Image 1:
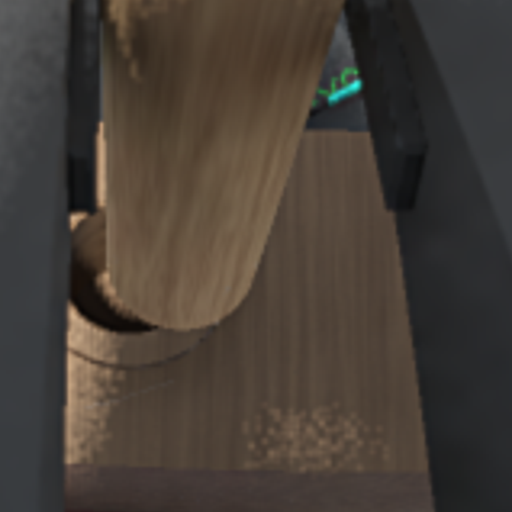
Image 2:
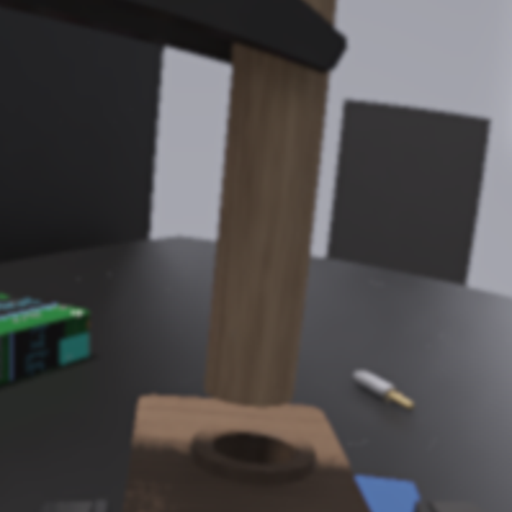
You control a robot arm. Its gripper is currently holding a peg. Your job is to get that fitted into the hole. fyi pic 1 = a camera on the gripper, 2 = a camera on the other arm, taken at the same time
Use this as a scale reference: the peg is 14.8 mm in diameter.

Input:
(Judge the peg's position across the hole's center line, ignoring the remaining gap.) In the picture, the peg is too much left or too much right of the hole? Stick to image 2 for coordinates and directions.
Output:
Too much left

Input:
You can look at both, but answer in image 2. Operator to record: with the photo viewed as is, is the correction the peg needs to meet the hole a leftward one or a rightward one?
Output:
Rightward

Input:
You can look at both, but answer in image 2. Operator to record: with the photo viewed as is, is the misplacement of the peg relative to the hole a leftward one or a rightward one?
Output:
Leftward

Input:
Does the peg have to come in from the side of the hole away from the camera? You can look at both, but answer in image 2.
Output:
No

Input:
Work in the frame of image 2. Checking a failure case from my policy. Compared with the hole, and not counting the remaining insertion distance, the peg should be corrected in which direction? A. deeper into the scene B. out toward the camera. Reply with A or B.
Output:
A
